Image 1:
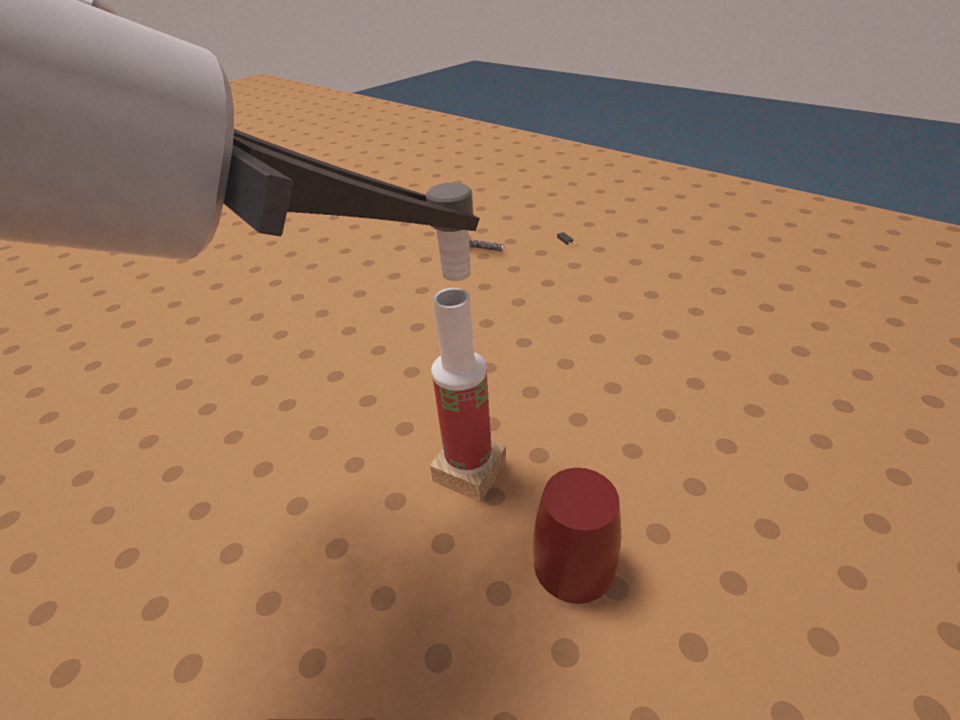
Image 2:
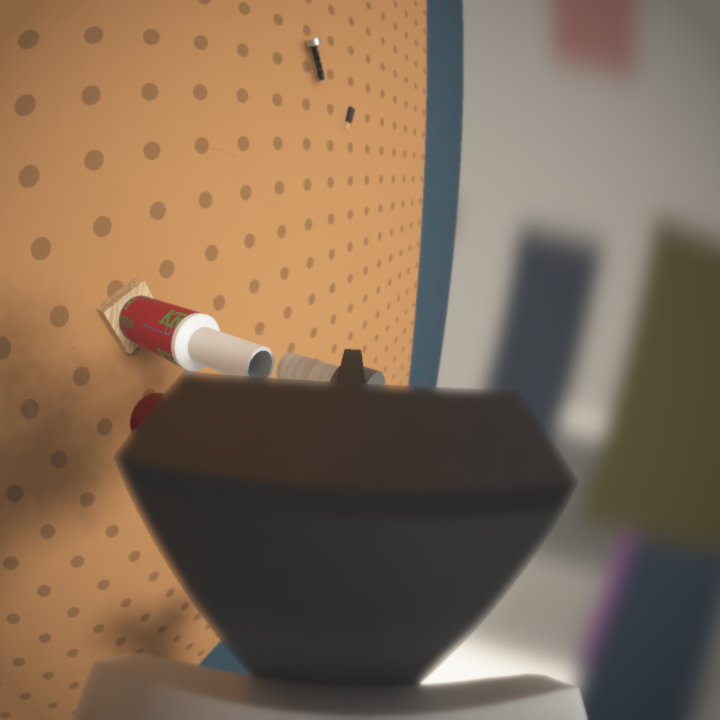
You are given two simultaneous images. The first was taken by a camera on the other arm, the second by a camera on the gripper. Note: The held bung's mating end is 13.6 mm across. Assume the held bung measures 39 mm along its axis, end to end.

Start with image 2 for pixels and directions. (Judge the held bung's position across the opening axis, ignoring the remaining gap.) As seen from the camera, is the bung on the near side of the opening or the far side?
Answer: far
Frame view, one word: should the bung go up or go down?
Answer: down
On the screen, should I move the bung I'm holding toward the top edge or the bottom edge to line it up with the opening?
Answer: bottom
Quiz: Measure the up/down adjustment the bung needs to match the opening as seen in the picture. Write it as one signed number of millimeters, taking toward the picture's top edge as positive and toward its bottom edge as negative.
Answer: -3.4 mm
